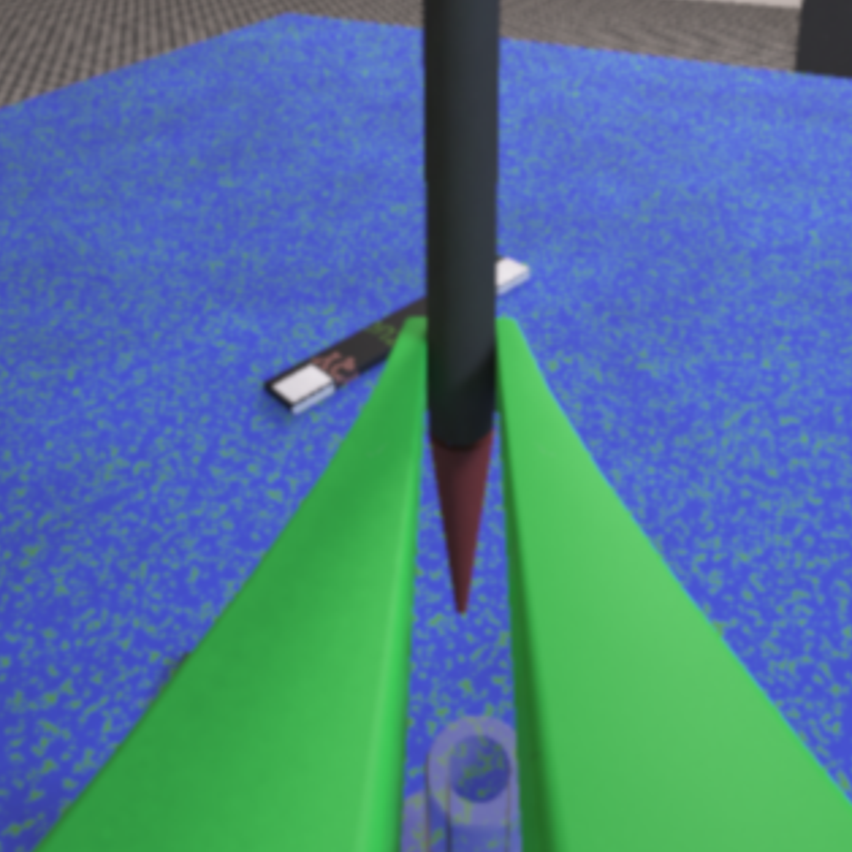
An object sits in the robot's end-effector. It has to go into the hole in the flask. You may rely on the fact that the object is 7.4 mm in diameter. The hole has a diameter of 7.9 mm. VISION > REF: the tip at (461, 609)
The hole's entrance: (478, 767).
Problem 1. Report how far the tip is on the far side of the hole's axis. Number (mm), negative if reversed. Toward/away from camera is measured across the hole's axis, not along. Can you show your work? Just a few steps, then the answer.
Tip at (461, 609), hole at (478, 767)
Gap along the axis ≈ 22.4 mm
Pushed straight in, it lands at (461, 752)
Its miss has a component of 14.9 px away from the camera
Scale that way ≈ 8.65 px/mm
Offset = 14.9 / 8.65 = 1.7 mm
Final answer: +1.7
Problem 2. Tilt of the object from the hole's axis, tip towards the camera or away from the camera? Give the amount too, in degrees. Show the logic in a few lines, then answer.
If it were straight, the object would be seen about 42° from end-on
It's seen about 43° from end-on
Its top leans 43 - 42 = 1° away from the camera, so its tip points towards the camera
Final answer: 1° towards
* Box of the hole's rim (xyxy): [446, 734, 510, 803]
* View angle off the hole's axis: 35°
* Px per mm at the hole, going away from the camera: 8.8
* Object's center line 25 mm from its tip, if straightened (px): (461, 426)
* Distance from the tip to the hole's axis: 2.8 mm
